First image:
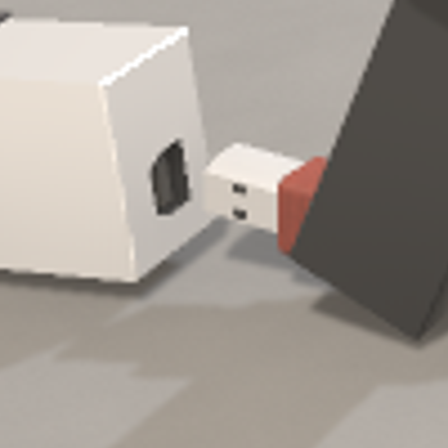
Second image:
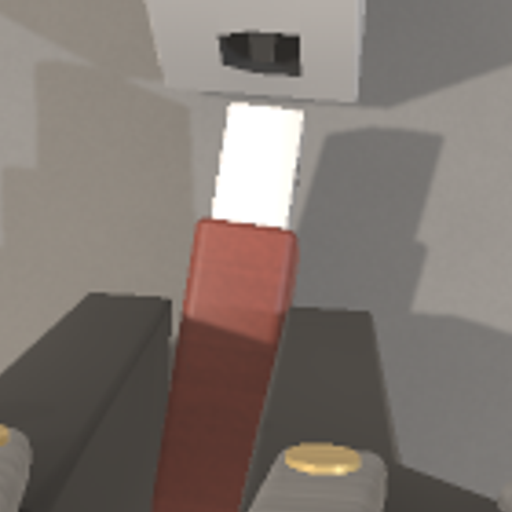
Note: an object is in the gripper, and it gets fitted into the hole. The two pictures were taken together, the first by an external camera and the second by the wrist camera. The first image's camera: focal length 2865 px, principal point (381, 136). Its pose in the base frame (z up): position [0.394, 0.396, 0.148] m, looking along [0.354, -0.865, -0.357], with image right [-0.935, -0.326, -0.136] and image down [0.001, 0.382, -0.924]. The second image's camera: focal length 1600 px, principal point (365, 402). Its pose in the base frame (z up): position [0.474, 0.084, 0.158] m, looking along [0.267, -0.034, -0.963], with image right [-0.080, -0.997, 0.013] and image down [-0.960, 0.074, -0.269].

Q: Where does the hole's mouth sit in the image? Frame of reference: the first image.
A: (169, 180)
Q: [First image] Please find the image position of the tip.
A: (219, 180)
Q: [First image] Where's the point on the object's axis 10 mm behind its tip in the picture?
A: (283, 199)
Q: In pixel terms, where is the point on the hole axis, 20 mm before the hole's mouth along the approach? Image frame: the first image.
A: (302, 191)
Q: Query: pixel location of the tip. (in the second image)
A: (268, 115)
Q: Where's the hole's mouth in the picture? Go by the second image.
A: (260, 53)
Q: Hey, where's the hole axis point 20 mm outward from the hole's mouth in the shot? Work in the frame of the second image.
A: (240, 240)
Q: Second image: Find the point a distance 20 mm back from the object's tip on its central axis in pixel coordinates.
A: (237, 314)
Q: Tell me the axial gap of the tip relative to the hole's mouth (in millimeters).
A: 6.6 mm
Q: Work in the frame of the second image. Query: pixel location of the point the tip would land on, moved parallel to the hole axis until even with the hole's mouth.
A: (275, 55)
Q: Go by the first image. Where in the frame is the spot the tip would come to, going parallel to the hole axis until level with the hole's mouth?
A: (175, 176)
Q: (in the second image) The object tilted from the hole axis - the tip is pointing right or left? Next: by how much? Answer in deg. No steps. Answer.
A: right, 3 degrees
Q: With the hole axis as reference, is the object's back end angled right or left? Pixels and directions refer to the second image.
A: left
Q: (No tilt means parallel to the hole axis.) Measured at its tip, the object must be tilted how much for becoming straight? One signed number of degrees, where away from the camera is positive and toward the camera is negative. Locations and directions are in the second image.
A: +10°
